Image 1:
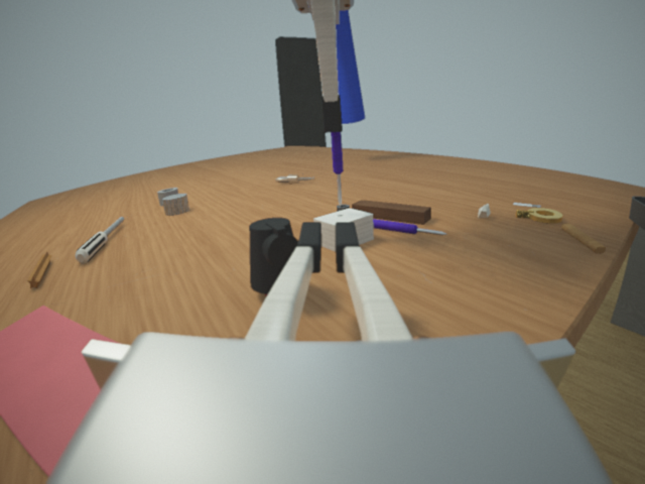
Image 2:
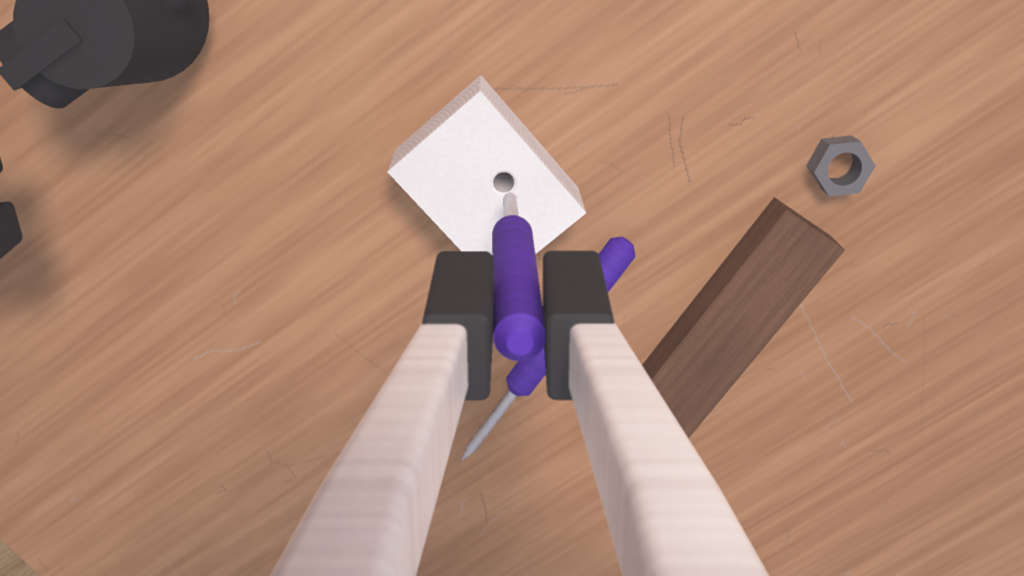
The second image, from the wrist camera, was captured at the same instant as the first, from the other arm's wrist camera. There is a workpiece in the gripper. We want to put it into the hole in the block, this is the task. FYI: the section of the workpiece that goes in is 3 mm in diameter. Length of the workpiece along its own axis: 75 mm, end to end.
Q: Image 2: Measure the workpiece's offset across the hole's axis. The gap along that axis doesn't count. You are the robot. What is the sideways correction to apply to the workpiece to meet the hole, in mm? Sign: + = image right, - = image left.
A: -1.1 mm
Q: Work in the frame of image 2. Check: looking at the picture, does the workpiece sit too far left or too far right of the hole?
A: Too far right
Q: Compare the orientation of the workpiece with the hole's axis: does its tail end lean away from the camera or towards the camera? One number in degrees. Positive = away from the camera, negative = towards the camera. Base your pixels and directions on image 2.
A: +1
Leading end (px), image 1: x=340, y=206
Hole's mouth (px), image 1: x=340, y=215
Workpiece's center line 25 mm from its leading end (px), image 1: x=338, y=174
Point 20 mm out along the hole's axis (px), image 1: x=338, y=189
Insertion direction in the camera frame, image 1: [0.08, 0.94, 0.33]
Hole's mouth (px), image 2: x=503, y=183
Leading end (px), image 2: x=509, y=192
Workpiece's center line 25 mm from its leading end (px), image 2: x=512, y=230
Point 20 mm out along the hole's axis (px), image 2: x=505, y=209
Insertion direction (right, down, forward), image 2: [-0.03, -0.37, 0.93]
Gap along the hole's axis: 6.9 mm
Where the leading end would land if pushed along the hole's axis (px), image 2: x=508, y=184
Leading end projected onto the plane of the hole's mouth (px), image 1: x=340, y=214
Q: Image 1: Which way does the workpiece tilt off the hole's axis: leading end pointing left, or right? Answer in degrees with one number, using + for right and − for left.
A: -1
